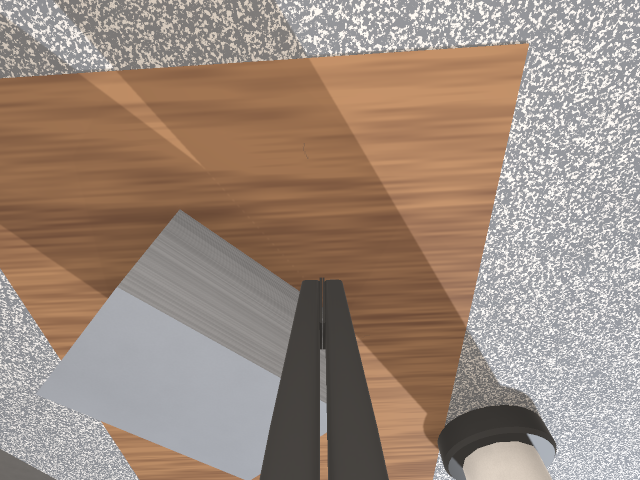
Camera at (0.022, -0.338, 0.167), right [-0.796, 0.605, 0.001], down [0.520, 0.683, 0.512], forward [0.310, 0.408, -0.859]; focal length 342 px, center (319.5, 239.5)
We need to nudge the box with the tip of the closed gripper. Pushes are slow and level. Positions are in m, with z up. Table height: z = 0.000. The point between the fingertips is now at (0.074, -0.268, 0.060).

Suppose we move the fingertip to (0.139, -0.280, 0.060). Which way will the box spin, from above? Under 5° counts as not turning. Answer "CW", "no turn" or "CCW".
CCW
